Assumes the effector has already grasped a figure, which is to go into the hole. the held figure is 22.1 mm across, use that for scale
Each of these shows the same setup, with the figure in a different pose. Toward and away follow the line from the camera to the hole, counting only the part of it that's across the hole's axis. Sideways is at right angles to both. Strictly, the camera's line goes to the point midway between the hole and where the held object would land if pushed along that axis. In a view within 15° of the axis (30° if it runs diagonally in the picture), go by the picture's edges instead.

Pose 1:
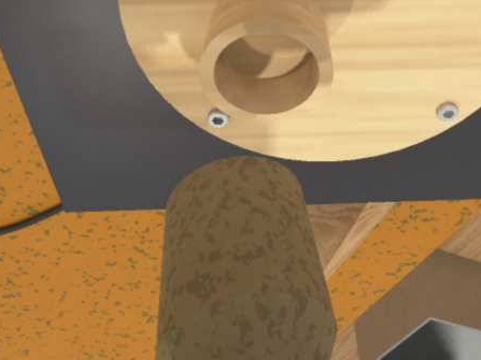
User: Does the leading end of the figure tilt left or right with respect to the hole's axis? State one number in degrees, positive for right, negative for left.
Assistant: -9
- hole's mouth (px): x=266, y=75
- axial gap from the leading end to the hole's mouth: 27.5 mm

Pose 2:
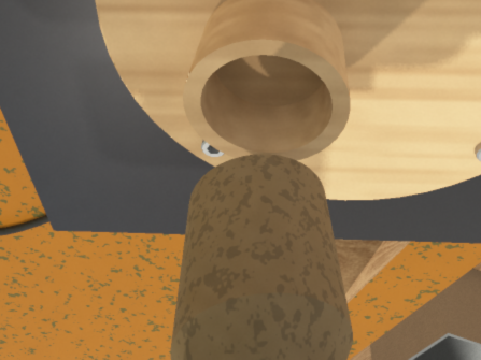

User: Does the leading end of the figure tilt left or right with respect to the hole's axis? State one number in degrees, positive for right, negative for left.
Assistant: -7
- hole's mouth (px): x=266, y=107
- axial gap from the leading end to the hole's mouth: 10.4 mm

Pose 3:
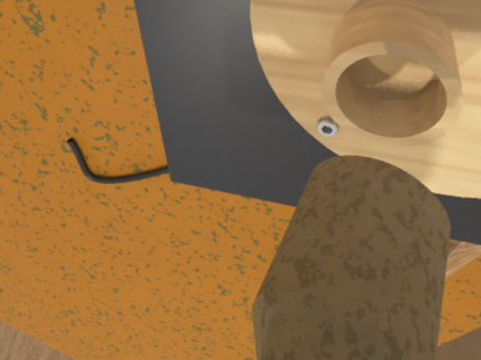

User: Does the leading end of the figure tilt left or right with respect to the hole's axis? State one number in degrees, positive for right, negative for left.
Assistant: 11
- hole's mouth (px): x=389, y=98
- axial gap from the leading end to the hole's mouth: 26.6 mm

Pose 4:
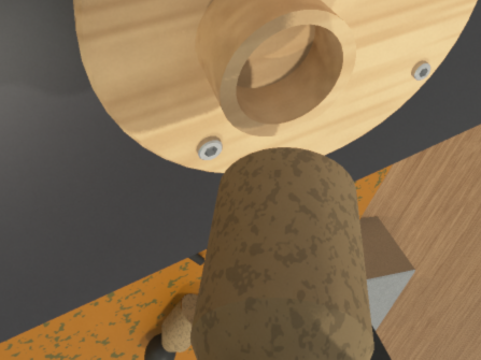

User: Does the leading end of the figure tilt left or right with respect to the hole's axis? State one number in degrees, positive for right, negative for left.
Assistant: 26
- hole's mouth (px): x=292, y=76
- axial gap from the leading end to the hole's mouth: 16.5 mm

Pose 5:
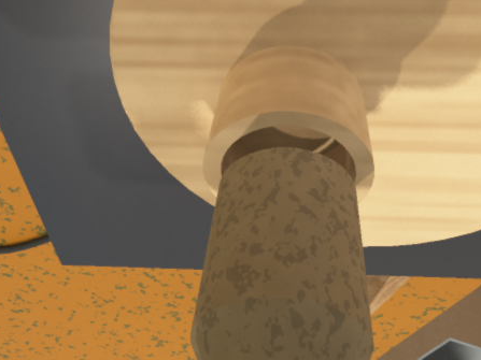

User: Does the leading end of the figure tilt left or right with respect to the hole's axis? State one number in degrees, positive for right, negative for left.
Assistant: 0
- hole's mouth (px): x=288, y=174
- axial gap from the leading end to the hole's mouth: 3.4 mm

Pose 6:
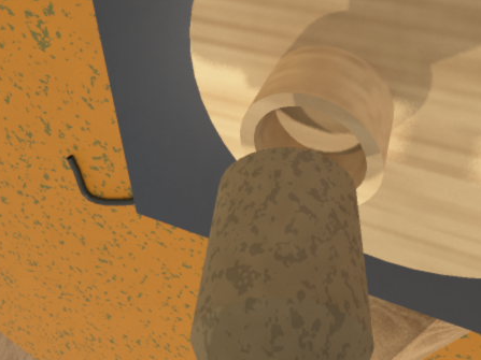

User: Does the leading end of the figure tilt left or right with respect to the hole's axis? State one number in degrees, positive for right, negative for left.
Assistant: -17
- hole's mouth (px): x=308, y=154
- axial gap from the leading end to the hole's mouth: 13.6 mm

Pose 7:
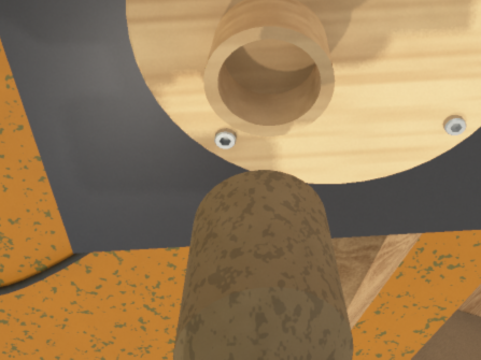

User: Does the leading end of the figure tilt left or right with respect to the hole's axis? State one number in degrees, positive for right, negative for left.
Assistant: -3
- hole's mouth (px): x=269, y=84
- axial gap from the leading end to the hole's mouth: 28.2 mm

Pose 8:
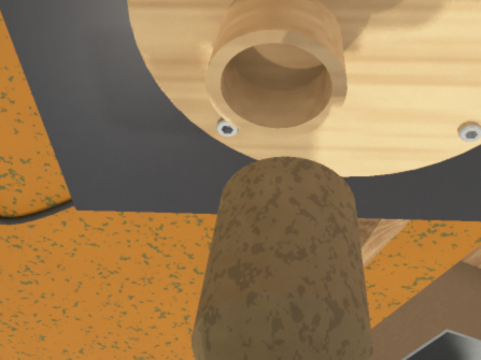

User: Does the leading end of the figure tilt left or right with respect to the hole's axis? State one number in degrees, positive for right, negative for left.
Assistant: 0
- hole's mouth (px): x=276, y=88
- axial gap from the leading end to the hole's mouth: 22.1 mm
